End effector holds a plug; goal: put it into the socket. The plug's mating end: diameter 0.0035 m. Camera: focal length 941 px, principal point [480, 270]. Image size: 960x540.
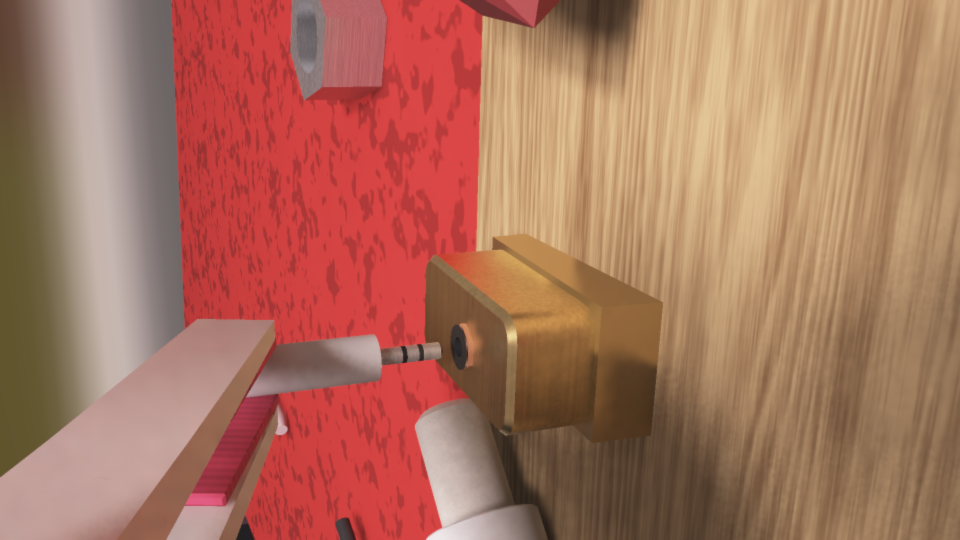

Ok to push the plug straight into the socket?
Yes. It's lined up and straight, so guide it straight in.

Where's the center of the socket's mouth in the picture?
[458, 347]

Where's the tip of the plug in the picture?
[440, 350]

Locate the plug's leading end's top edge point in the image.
[440, 344]

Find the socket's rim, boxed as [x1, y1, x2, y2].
[455, 337, 462, 357]

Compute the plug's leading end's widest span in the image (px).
12 px

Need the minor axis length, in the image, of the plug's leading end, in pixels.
4 px

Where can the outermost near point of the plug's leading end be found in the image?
[442, 350]

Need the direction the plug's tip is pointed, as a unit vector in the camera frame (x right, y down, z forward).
[0.93, -0.08, 0.36]

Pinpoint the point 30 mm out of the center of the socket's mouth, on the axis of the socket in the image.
[316, 363]

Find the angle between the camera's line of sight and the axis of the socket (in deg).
71°

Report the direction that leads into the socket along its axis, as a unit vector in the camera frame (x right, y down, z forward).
[0.93, -0.08, 0.36]

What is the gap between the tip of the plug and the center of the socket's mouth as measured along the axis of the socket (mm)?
4.0 mm
